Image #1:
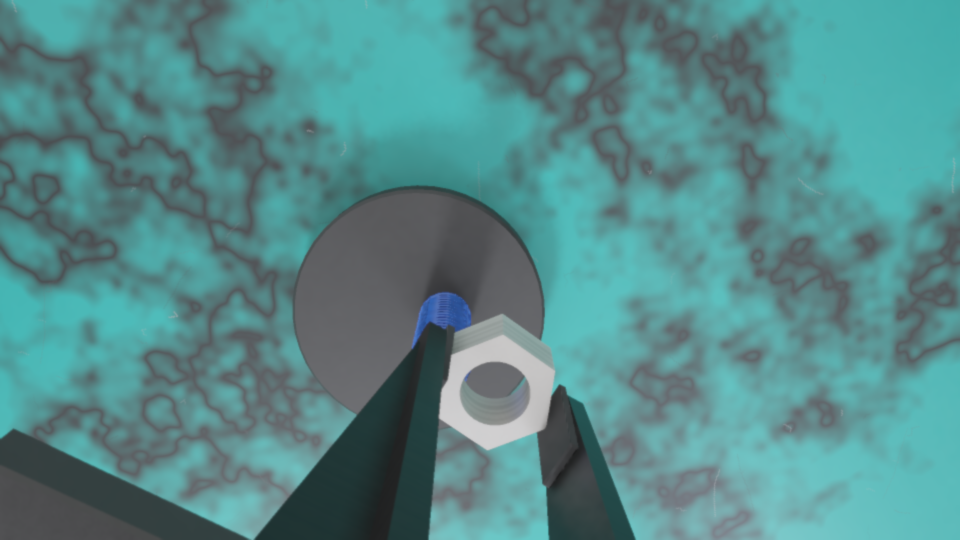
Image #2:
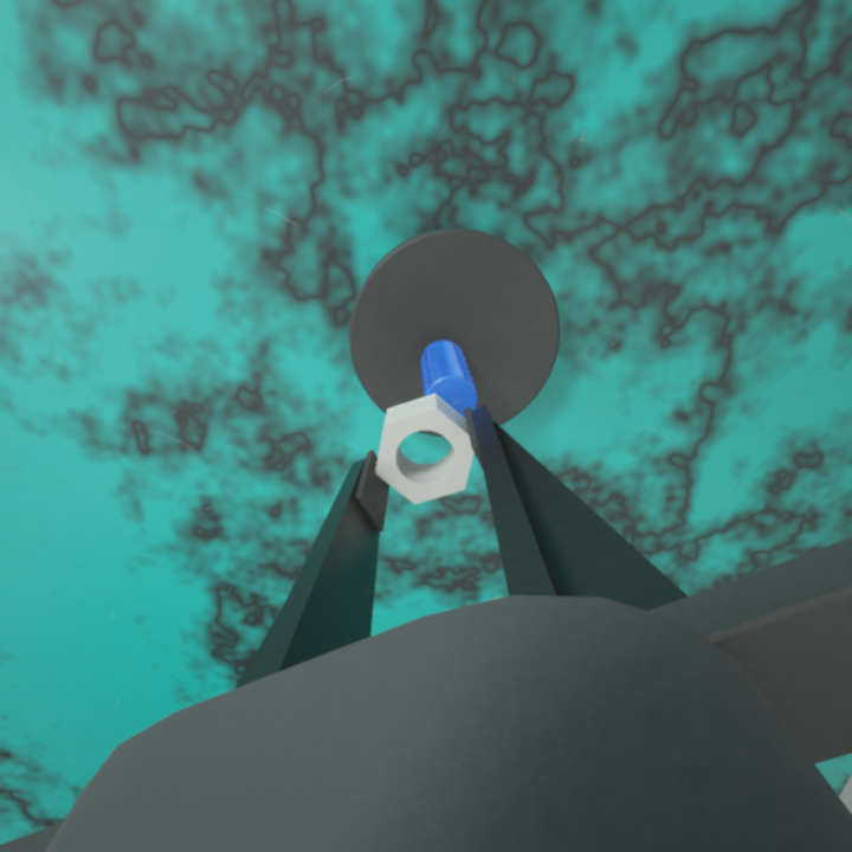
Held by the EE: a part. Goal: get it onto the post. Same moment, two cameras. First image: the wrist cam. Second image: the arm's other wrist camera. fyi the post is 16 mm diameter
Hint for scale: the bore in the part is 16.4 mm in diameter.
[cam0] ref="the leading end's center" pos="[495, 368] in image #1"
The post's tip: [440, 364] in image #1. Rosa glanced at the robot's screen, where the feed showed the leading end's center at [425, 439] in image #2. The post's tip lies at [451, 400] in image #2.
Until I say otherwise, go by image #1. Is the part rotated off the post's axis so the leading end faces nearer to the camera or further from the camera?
nearer
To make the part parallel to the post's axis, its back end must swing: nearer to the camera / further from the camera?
nearer
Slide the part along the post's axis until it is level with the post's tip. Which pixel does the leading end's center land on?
[494, 364]
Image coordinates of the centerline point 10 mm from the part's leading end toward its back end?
[495, 386]
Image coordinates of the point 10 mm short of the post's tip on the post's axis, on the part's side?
[438, 379]
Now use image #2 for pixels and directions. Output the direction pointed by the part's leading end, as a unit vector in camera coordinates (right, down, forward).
[0.00, -0.35, 0.94]
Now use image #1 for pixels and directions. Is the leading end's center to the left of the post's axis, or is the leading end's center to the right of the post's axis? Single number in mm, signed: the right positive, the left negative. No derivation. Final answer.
+13.6
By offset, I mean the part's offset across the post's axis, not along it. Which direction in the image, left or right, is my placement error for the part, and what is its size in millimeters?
Right, 13.6 mm
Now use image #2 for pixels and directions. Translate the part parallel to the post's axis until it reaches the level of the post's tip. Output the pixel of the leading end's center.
[425, 435]
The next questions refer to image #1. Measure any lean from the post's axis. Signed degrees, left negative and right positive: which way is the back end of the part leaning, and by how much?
-1.9°
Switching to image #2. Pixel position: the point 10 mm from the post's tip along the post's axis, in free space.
[454, 413]
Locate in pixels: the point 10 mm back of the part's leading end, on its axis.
[425, 452]
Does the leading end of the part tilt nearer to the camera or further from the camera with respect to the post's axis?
further
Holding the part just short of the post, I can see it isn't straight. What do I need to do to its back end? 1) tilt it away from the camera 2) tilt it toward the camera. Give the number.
1
